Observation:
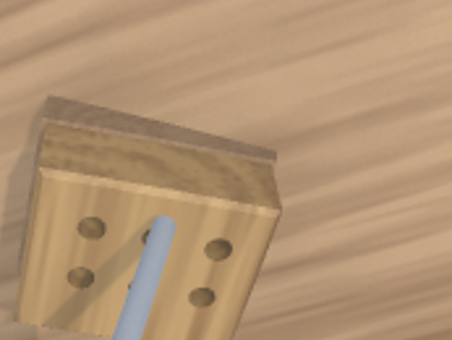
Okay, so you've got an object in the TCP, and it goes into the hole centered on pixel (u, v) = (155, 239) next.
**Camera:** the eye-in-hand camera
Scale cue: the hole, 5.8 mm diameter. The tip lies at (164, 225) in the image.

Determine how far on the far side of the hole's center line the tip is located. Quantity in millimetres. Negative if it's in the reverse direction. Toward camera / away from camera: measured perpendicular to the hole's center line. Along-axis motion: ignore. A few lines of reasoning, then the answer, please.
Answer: Tip at (164, 225), hole at (155, 239)
Gap along the axis ≈ 3.4 mm
Pushed straight in, it lands at (164, 215)
Its miss has a component of 23.1 px toward the camera
Scale that way ≈ 4.03 px/mm
Offset = 23.1 / 4.03 = 5.7 mm
So: -5.7
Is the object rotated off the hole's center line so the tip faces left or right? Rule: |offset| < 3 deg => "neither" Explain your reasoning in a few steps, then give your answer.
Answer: Tip at (164, 225)
30 mm back along its center line: (129, 328)
If it were straight, that would be at (169, 330)
The difference has a component of 39.0 px left
At about 5.93 px/mm, that's 39.0 / 5.93 = 6.6 mm
Its tail end leans asin(6.6 / 30) = 13° that way, so its tip points right
So: Right
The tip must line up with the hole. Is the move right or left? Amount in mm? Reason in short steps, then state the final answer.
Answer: Tip at (164, 225), hole at (155, 239)
Gap along the axis ≈ 3.4 mm
Pushed straight in, it lands at (164, 215)
Its miss has a component of 9.1 px right
Scale that way ≈ 4.99 px/mm
Offset = 9.1 / 4.99 = 1.8 mm
So: 1.8 mm left
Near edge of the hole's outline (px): (155, 227)
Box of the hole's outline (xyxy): [141, 227, 170, 250]
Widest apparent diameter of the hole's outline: 29 px
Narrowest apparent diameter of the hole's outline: 23 px
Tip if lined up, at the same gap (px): (156, 249)
